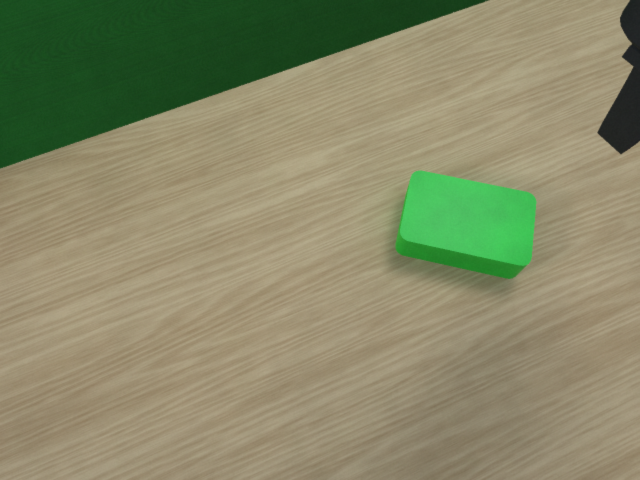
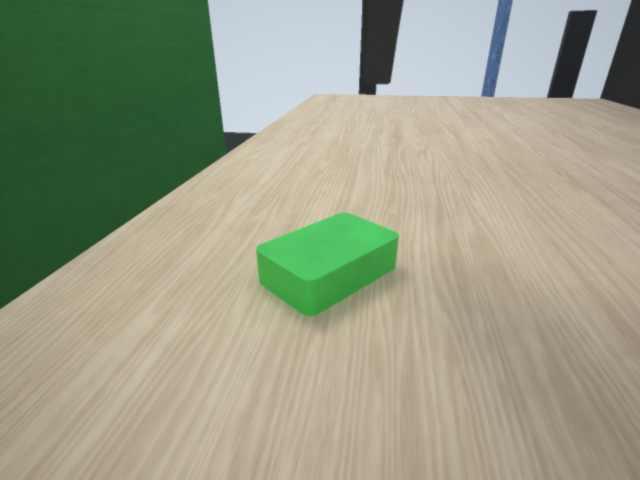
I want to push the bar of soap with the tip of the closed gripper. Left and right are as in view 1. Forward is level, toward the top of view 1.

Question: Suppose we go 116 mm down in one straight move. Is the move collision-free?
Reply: No.
